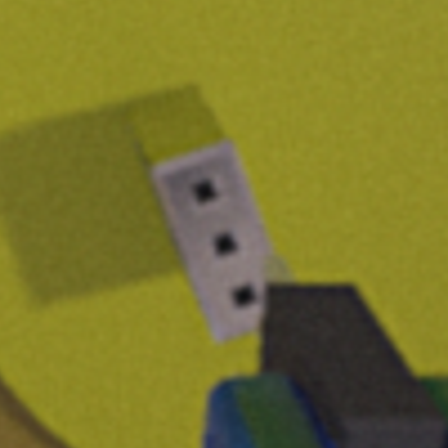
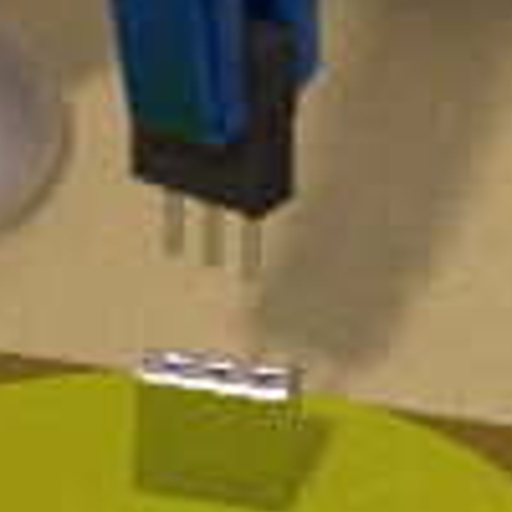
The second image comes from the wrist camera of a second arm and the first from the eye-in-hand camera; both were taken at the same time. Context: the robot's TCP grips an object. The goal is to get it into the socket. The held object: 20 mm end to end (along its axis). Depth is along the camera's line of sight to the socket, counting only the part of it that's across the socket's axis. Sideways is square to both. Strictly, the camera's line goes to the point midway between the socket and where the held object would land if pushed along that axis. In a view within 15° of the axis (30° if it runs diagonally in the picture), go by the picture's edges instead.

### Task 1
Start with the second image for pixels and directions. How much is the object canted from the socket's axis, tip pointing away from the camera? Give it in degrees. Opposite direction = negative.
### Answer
0

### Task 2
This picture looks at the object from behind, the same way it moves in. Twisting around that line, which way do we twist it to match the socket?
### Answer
Counterclockwise.

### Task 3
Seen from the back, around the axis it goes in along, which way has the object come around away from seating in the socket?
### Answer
Clockwise

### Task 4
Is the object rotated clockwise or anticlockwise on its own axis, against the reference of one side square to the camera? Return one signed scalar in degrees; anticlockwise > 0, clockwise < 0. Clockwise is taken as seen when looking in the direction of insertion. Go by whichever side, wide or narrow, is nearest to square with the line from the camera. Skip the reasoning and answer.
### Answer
-34

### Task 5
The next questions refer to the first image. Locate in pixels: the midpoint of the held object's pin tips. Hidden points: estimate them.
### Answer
(266, 325)

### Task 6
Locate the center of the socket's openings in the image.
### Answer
(226, 246)

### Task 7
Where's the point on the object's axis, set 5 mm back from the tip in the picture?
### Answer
(291, 370)

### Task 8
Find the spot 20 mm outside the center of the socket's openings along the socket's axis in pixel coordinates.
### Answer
(318, 420)

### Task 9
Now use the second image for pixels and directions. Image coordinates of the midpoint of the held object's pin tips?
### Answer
(212, 266)

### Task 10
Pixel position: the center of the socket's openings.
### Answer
(218, 369)

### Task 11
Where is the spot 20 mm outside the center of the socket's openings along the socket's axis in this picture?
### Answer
(223, 131)

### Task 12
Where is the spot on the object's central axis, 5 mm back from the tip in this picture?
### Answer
(212, 206)

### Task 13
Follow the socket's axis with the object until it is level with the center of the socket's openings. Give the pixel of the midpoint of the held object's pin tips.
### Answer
(210, 367)

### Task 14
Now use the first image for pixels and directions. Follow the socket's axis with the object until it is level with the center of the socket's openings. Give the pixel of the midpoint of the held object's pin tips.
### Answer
(229, 256)
